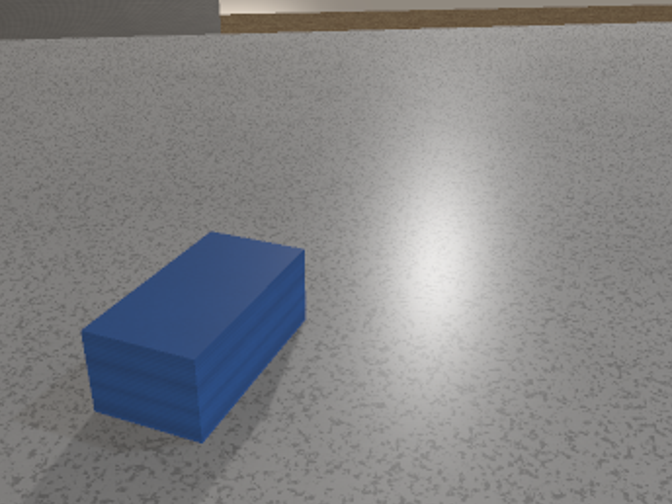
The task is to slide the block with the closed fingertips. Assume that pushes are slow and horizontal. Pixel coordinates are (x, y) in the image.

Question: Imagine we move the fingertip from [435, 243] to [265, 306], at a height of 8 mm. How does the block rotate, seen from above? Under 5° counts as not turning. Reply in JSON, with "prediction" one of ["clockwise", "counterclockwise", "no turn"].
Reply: {"prediction": "no turn"}
